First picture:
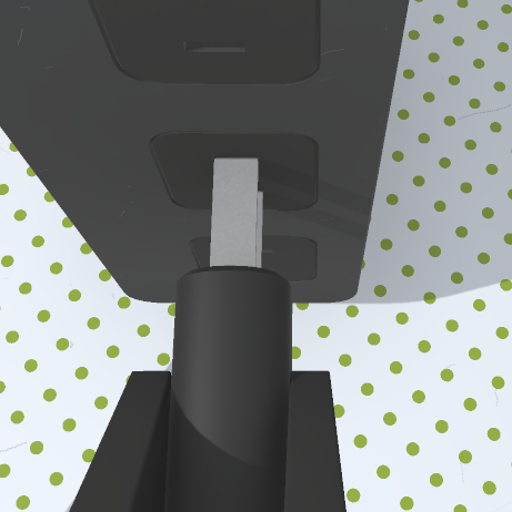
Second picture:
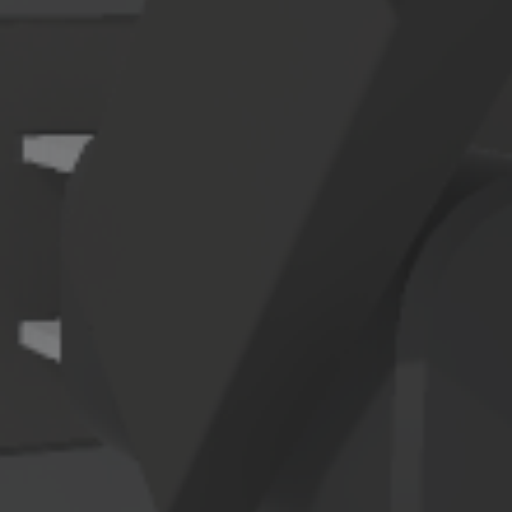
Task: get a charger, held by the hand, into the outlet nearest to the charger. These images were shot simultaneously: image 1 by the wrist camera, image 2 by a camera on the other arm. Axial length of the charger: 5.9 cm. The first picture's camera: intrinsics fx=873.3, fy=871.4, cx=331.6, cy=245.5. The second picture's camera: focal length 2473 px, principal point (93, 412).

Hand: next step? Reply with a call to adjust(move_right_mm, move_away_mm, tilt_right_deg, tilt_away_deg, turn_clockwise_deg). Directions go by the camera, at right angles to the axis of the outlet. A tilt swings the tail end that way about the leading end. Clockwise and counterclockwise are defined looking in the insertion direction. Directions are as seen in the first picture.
adjust(-0.1, 0.0, 0, 0, 0)
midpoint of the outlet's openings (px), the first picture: (239, 175)
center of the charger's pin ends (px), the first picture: (239, 176)
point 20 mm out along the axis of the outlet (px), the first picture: (235, 301)
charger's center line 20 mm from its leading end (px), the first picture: (236, 302)
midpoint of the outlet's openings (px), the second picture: (61, 237)
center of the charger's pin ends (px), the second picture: (62, 238)
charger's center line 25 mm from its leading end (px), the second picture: (226, 296)
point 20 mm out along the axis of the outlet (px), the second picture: (188, 282)
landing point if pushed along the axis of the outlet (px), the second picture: (61, 237)
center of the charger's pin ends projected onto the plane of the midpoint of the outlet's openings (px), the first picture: (239, 175)
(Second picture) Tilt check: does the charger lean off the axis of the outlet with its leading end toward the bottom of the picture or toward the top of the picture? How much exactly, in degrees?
0°
